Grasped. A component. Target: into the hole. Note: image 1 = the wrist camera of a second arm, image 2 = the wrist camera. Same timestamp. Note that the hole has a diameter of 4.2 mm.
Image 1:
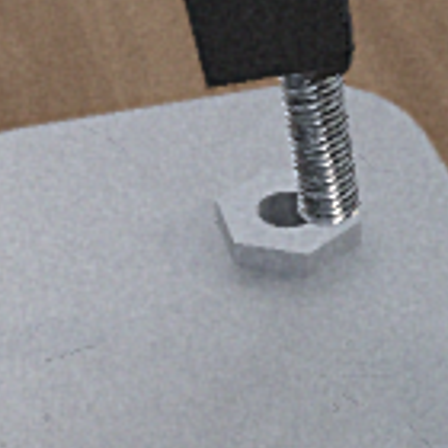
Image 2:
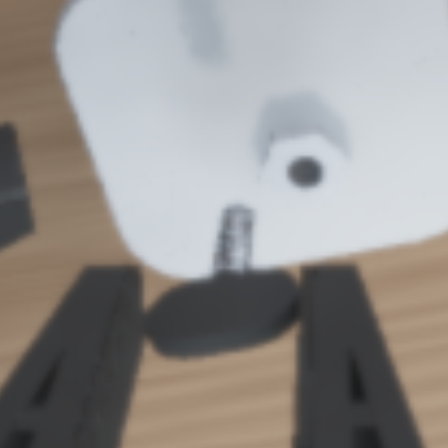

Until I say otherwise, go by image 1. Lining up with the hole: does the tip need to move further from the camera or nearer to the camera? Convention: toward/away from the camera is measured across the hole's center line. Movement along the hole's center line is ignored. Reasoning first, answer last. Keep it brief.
Image 1: tip at [329, 208], hole at [287, 209]
Image 2: tip at [239, 218], hole at [305, 172]
Let g be the gap along the axis, d the offset away from image 1's camera, and s the offset to the right in image 1
s ≈ 2.8 mm
In image 1 it looks 0.0 mm out along the axis: 0.8 g + 0.6 d - 0.01 s = 0.0
In image 2 it looks -6.9 mm across the axis (right is positive): 1.0 d - 0.03 s = -6.9
Solving: g = 5.1 mm, d = -6.8 mm
=> further

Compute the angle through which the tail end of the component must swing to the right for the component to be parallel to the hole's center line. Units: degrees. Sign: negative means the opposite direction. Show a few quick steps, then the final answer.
Tip at [329, 208]
10 mm back along its center line: [311, 80]
If it were straight, that would be at [327, 77]
The difference has a component of 16.2 px to the left
At about 16.29 px/mm, that's 16.2 / 16.29 = 1.0 mm
Its tail end leans asin(1.0 / 10) = 6° that way, so its tip points to the right
=> 6
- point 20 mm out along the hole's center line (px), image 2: [302, 288]
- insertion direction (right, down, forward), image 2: [-0.02, -0.51, 0.86]
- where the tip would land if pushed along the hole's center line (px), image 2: [242, 191]
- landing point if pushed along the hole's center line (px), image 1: [330, 271]
